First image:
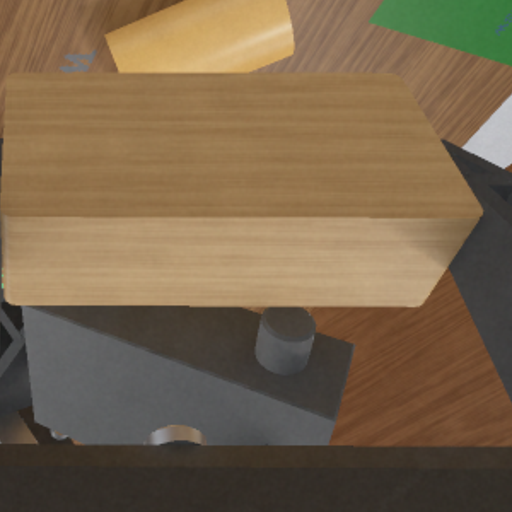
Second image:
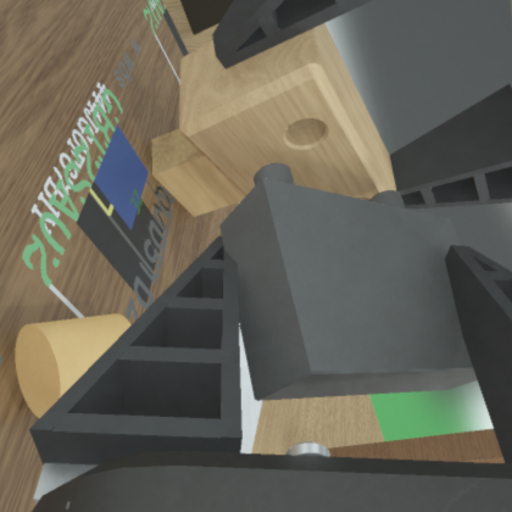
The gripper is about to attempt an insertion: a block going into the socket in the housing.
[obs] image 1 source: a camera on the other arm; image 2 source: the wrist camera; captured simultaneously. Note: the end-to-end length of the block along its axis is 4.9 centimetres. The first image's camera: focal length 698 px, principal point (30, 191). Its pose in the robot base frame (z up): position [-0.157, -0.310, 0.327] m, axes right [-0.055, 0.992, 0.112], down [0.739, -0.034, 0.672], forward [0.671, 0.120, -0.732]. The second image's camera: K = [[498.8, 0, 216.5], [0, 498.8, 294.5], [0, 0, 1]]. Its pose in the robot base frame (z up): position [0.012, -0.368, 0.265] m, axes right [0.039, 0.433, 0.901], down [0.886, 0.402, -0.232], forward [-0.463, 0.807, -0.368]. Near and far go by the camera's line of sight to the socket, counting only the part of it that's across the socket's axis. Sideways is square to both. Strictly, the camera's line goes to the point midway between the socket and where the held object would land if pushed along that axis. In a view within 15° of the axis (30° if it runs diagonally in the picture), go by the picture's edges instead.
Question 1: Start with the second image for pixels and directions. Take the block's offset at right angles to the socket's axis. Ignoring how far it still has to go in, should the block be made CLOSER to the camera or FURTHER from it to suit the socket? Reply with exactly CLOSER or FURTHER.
FURTHER
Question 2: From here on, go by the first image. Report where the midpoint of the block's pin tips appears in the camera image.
(183, 285)
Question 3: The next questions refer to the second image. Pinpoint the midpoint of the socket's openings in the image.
(333, 175)
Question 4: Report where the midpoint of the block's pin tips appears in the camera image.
(331, 187)
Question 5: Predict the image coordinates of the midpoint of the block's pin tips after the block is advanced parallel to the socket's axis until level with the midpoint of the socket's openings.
(328, 169)
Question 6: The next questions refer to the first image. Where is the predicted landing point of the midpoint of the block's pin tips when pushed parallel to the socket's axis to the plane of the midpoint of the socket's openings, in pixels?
(188, 266)
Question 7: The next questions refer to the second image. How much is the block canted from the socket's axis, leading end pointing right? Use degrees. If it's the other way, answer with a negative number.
-7.9
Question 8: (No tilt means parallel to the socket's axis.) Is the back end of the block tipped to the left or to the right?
right
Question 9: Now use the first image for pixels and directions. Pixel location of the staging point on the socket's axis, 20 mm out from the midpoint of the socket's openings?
(188, 333)
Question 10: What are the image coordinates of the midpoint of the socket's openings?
(206, 266)
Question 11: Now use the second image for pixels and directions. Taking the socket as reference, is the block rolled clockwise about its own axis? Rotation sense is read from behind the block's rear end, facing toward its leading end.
no
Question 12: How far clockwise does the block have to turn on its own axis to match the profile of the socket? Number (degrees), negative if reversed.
28.8
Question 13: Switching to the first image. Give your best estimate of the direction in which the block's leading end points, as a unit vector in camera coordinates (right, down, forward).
[-0.07, -0.79, -0.61]
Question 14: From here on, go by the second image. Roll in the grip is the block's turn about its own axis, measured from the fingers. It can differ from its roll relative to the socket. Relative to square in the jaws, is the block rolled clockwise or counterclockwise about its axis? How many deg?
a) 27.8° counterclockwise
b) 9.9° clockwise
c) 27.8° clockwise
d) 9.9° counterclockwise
c
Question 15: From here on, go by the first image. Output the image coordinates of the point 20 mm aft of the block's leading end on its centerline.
(176, 359)
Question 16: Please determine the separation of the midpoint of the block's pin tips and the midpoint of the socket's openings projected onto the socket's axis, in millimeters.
5.3
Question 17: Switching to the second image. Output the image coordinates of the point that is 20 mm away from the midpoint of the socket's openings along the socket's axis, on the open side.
(343, 245)
